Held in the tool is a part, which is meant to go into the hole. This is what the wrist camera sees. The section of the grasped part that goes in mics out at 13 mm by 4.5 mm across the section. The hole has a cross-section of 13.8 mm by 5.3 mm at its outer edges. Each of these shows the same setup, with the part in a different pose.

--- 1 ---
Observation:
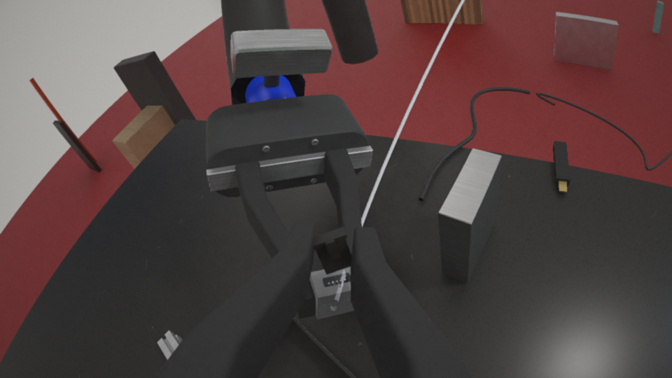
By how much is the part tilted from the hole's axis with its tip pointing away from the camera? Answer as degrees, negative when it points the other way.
-4
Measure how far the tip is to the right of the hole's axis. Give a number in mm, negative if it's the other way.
0.4
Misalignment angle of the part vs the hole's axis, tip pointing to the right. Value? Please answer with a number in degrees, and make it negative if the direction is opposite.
18
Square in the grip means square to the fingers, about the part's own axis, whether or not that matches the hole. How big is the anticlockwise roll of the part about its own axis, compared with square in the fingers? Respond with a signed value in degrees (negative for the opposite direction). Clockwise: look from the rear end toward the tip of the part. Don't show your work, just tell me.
17
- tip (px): [339, 266]
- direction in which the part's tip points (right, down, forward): [0.24, 0.76, 0.60]
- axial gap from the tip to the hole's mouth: 15.3 mm

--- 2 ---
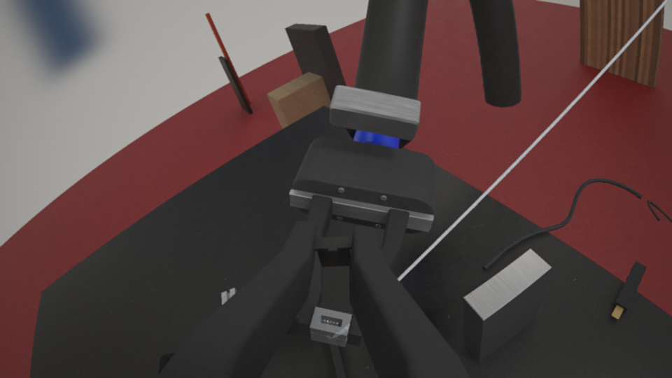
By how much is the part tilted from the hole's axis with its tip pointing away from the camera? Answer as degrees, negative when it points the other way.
8
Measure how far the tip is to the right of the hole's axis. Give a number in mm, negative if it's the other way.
1.7
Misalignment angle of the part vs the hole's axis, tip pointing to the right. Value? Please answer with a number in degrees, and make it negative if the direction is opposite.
5
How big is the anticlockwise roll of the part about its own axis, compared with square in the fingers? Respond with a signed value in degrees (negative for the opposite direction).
5
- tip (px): [336, 262]
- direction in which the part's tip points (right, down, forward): [0.07, 0.57, 0.82]
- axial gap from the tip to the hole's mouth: 69.3 mm

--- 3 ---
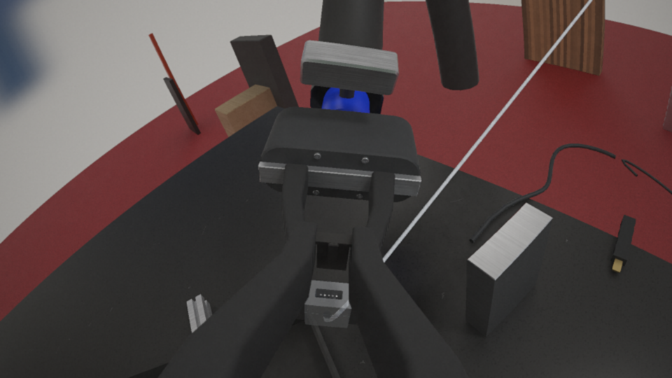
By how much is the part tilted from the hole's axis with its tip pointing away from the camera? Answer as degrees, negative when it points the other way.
0
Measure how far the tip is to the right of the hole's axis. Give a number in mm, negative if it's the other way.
0.0
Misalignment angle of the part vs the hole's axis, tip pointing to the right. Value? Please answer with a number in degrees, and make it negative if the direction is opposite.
0
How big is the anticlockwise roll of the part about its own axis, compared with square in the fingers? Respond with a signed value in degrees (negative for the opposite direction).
0
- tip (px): [331, 265]
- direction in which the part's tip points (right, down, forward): [-0.07, 0.72, 0.69]
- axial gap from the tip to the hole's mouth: 25.7 mm

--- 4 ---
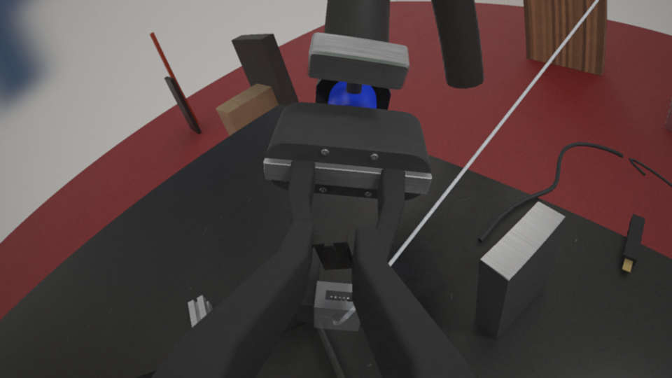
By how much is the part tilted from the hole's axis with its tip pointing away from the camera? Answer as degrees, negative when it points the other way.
2
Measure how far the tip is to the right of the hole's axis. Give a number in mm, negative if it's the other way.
-2.2
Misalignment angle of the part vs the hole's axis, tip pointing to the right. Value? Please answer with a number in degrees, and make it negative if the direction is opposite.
16
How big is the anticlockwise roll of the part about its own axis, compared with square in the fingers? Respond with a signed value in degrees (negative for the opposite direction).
0
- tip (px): [338, 265]
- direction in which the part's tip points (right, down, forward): [0.20, 0.71, 0.68]
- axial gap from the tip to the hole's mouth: 18.3 mm

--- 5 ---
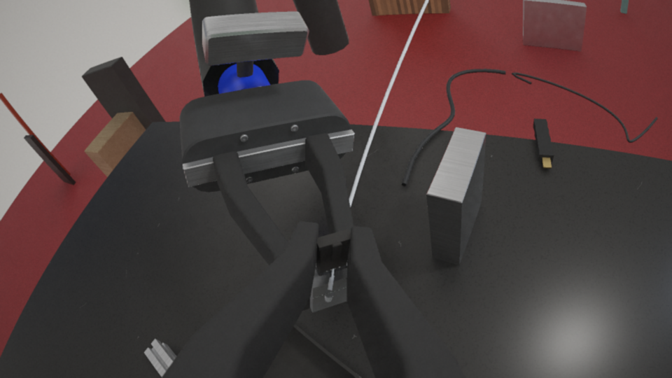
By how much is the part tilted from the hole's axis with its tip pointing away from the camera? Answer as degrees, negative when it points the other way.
0
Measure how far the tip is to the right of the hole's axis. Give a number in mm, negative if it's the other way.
0.0
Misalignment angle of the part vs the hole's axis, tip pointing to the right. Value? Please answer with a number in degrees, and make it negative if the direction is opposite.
0
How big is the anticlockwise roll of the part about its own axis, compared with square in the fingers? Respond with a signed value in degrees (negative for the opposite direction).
26
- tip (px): [331, 265]
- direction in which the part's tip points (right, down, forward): [-0.07, 0.71, 0.70]
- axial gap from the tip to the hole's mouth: 1.7 mm
